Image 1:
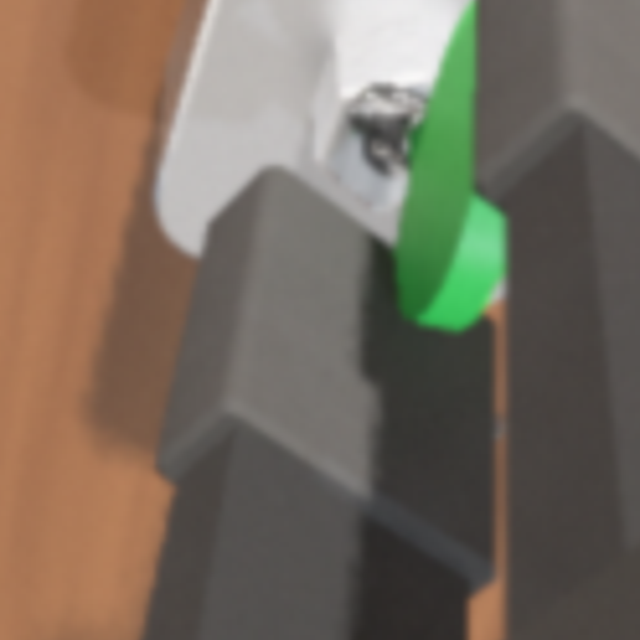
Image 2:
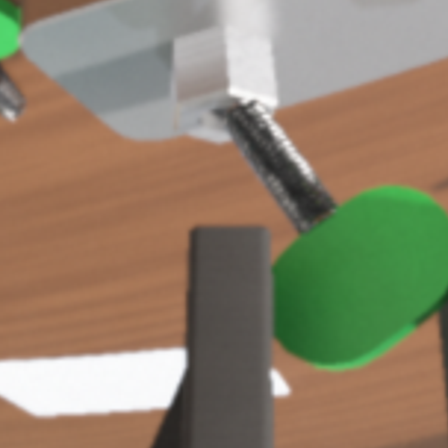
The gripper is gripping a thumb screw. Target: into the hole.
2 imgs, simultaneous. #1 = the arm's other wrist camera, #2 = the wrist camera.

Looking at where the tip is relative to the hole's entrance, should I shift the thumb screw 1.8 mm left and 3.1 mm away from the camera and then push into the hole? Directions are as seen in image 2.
Not yet. Swing the thumb screw's rear end 25° left and 8° away from the camera, pivoting on its tip. Then make that move, and slide it straight in.
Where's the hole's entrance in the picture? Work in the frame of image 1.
(399, 146)
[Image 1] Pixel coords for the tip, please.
(382, 114)
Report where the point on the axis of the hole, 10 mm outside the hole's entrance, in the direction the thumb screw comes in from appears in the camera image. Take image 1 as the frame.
(409, 224)
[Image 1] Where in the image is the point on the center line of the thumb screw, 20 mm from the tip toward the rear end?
(456, 153)
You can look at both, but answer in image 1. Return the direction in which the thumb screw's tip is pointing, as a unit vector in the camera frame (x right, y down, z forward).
[-0.28, -0.05, 0.96]
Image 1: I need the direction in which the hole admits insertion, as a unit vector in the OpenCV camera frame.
[-0.11, -0.46, 0.88]
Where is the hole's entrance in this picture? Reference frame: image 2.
(224, 119)
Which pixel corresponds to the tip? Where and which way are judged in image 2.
(241, 113)
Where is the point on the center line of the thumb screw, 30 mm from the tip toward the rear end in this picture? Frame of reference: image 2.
(404, 332)
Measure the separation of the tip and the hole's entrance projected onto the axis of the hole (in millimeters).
1.1 mm
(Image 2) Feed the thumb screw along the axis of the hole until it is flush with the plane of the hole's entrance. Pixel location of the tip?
(240, 104)
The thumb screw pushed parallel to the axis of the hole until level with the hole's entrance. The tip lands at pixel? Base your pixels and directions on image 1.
(381, 106)
